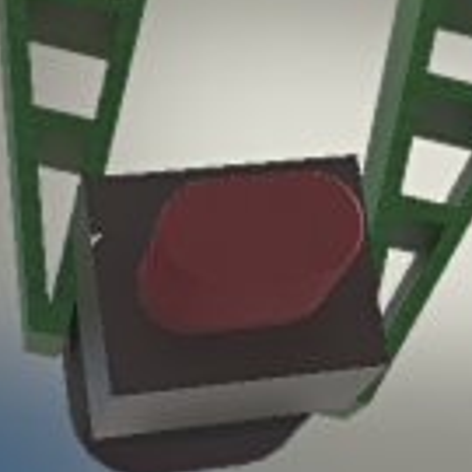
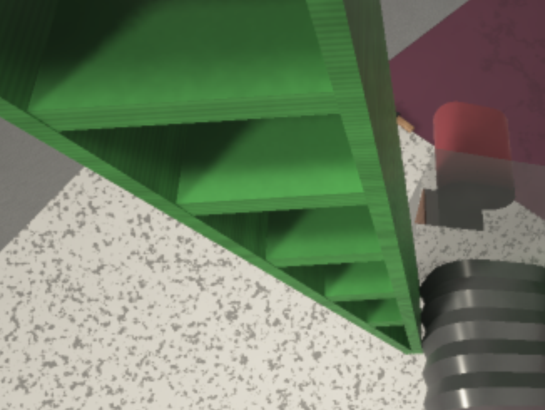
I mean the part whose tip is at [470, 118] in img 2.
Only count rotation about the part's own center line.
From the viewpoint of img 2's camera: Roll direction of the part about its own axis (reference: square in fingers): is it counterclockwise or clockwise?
Clockwise
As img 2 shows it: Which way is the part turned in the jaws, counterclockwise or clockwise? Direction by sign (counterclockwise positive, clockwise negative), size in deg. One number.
-19
